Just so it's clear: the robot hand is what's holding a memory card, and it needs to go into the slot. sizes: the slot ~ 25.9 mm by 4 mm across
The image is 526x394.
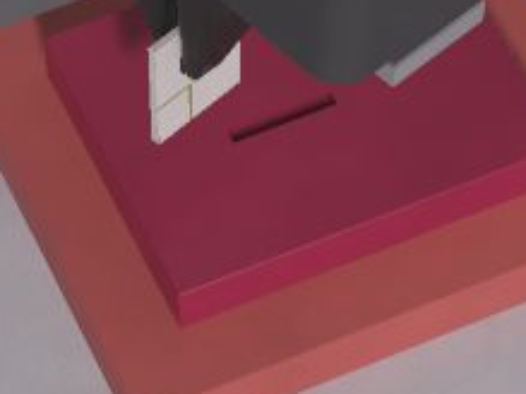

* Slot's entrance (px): [281, 116]
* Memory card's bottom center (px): [196, 110]
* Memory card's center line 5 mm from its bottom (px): [196, 96]
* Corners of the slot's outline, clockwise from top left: [226, 129], [329, 90], [337, 103], [233, 143]
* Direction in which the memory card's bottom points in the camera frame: [0.01, 0.44, 0.90]
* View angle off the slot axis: 36°
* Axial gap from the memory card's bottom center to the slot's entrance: 25.0 mm
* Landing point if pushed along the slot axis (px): [197, 177]
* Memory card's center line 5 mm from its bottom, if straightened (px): [196, 96]
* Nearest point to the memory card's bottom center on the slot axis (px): [284, 48]

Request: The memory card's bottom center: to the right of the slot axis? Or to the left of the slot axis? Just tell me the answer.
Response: Left

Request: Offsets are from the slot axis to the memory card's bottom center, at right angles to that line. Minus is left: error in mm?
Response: -18.8 mm

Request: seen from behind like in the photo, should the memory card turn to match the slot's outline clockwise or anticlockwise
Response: clockwise

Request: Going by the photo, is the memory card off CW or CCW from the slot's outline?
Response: It's off 19° CCW.

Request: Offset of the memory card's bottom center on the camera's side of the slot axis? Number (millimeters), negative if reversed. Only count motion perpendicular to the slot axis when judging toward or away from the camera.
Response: 16.5
